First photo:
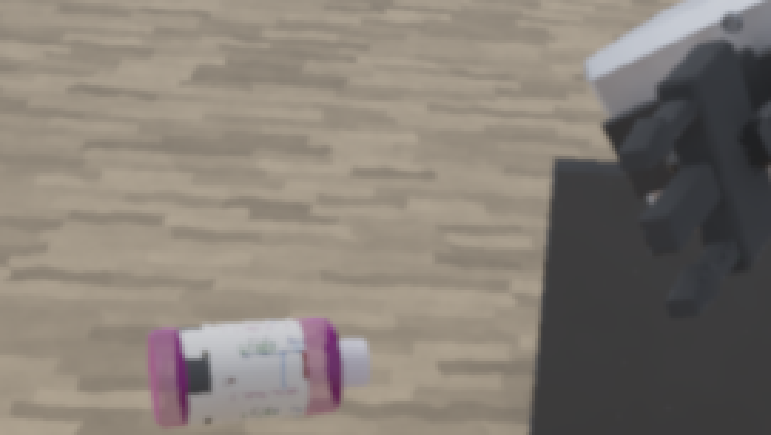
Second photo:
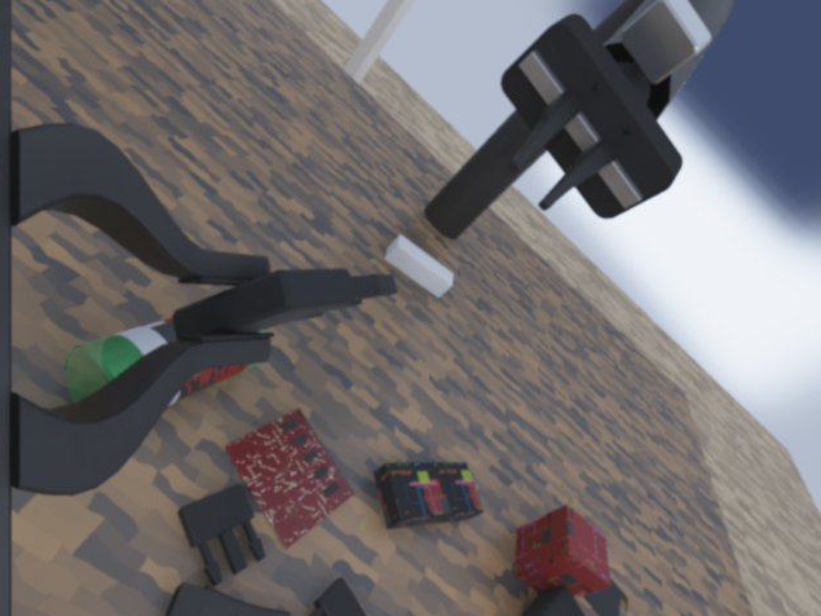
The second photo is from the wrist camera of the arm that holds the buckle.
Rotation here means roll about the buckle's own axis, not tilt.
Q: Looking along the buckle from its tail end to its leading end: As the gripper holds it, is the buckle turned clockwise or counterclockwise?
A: counterclockwise
